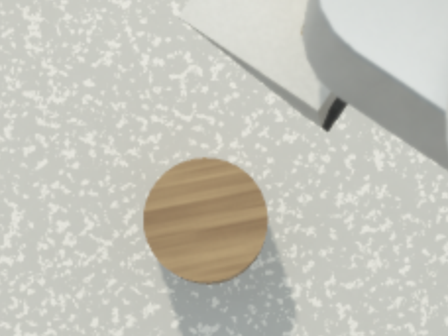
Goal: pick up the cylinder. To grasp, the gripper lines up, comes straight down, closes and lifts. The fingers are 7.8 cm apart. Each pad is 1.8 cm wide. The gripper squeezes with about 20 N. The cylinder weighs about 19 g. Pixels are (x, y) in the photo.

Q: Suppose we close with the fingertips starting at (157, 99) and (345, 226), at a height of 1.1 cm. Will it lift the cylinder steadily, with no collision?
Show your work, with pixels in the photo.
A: Way in: clear.
The fingers overlap it by 1.3 cm from their tips.
They meet a corner or a slope.
That's too steep for friction to hold.
Answer: No.
